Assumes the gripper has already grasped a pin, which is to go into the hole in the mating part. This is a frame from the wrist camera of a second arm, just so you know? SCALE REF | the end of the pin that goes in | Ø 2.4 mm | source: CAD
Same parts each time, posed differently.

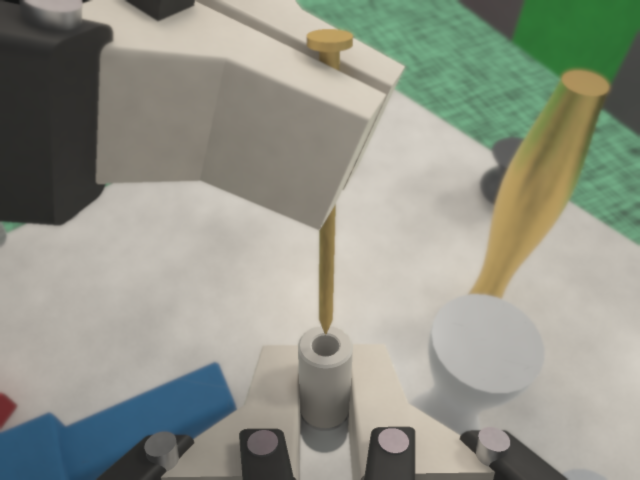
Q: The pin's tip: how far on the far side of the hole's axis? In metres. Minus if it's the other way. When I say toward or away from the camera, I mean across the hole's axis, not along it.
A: 0.0000

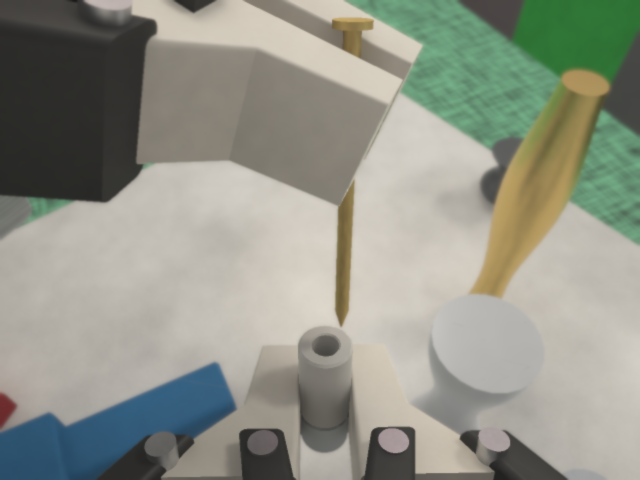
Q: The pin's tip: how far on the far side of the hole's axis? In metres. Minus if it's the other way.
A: 0.0017

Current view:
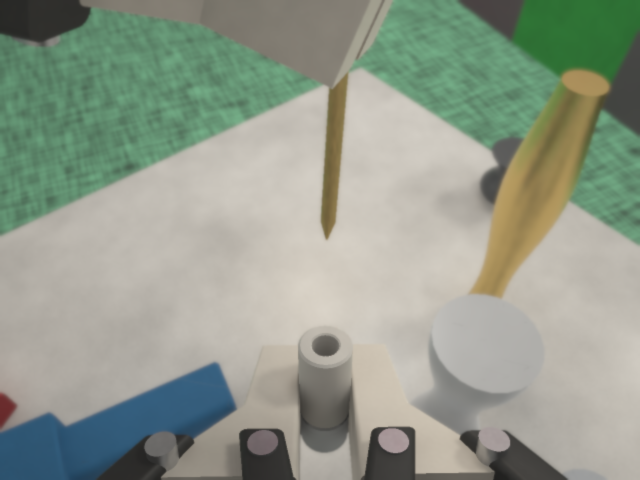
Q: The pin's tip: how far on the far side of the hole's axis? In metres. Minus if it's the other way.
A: 0.0044
